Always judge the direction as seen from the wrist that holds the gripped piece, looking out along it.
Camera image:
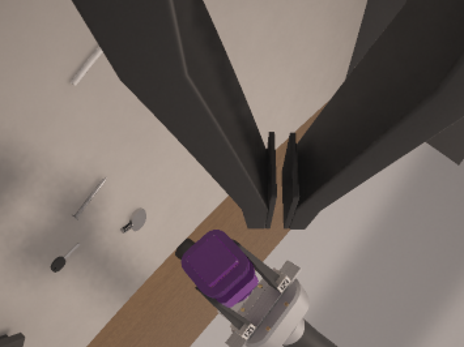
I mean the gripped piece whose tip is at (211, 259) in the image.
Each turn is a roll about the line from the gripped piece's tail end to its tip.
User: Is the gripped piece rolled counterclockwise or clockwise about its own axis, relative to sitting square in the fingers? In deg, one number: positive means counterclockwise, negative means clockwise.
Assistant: 11.8
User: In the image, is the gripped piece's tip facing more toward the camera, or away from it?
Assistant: toward
